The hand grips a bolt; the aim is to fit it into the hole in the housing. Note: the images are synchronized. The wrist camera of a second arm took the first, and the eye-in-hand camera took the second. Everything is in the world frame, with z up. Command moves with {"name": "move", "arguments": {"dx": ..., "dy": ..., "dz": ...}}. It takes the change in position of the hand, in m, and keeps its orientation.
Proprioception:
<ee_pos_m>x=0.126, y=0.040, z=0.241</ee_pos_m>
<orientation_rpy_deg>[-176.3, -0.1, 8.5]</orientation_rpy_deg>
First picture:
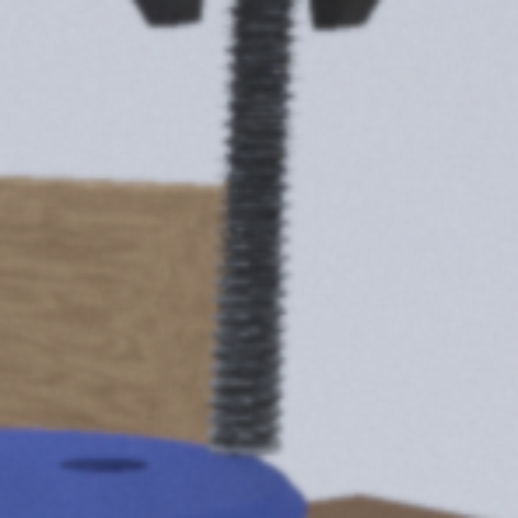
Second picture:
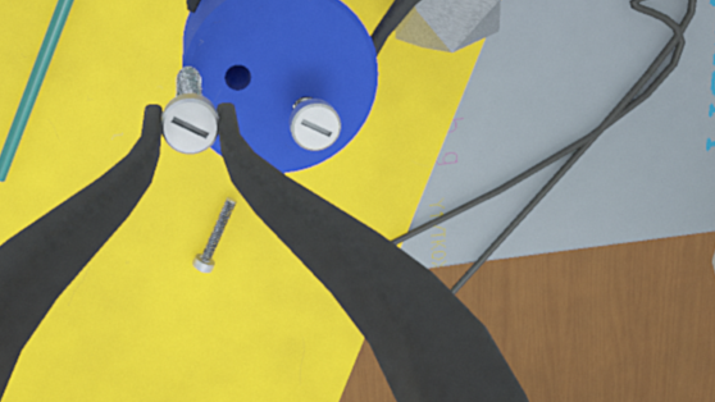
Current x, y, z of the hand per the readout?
x=0.126, y=0.040, z=0.241
